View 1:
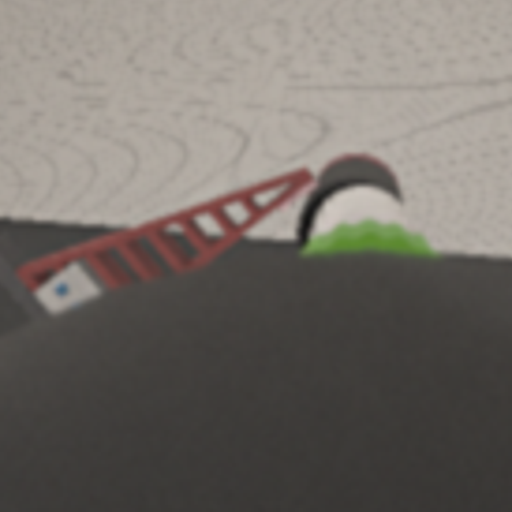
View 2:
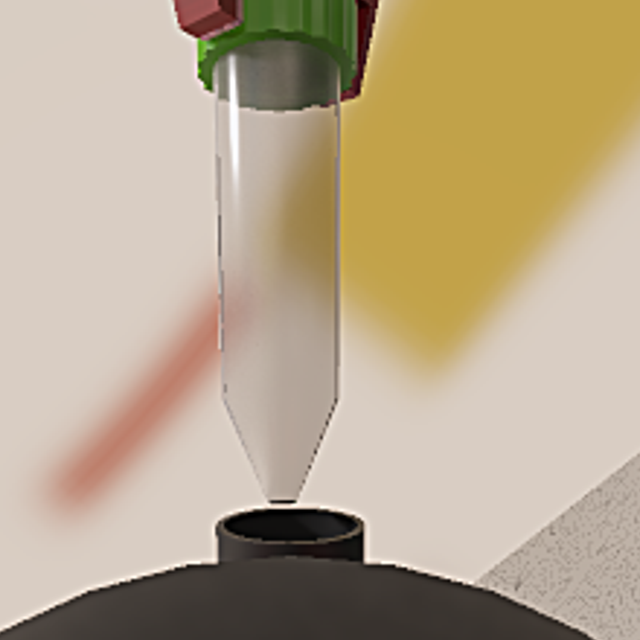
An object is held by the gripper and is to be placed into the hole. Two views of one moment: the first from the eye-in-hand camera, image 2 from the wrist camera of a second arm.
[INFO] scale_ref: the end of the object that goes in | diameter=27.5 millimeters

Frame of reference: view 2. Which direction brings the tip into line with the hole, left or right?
right

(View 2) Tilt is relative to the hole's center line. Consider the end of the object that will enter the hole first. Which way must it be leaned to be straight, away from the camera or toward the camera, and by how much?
Away from the camera, 3°

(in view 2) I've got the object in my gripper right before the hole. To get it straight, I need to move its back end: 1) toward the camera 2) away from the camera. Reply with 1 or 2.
1

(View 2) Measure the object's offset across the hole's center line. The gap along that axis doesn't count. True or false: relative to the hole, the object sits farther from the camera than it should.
True

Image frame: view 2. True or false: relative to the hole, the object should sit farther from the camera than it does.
False
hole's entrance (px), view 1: (351, 233)
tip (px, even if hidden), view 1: (361, 220)
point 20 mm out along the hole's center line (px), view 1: (349, 249)
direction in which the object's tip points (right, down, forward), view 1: [-0.04, -0.13, 0.99]
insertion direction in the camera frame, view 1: [0.00, -0.16, 0.99]
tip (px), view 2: (281, 502)
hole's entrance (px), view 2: (290, 523)
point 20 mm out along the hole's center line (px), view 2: (290, 438)
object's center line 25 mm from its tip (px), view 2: (280, 397)
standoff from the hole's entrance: 3.9 mm
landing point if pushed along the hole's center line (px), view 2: (282, 518)
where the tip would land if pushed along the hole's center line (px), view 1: (361, 218)

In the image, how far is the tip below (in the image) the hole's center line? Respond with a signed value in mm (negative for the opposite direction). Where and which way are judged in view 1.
-4.9

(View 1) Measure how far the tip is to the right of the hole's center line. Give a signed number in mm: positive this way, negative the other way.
2.9

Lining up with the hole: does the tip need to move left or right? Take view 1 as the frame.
left
